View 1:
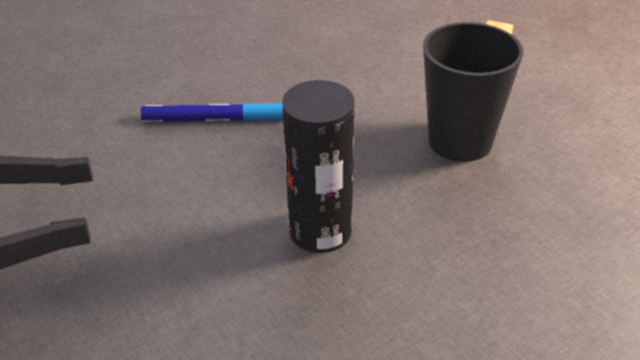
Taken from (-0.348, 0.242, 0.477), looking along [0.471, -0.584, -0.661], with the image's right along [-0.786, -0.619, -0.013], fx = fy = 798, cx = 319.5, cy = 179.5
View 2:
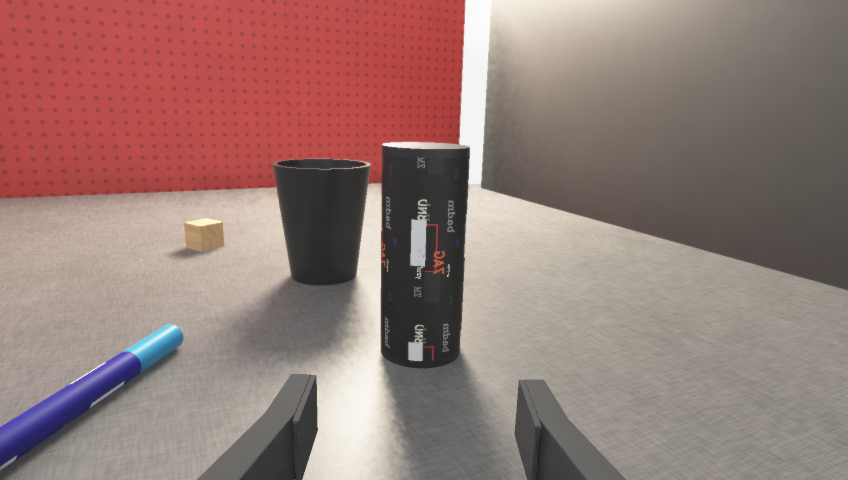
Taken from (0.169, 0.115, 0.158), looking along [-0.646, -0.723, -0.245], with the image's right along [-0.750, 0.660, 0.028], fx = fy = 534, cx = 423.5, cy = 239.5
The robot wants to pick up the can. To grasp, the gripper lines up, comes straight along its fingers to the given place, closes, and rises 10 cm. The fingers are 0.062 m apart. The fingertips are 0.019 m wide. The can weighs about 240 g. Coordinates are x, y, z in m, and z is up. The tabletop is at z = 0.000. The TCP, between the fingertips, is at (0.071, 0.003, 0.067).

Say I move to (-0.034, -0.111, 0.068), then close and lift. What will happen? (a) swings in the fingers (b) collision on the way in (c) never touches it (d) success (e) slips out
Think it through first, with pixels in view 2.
Open fingertips: (372, 260) and (477, 263)
Their height above the table: 0.068 m
Way in: clear.
The fingers overlap it by 0.003 m from their tips.
They meet a corner or a slope.
That's too steep for friction to hold.
Answer: e

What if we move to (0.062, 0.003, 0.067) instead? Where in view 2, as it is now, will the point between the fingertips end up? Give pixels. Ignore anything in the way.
(438, 395)

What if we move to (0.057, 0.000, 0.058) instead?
(441, 410)

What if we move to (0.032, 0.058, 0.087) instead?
(654, 376)
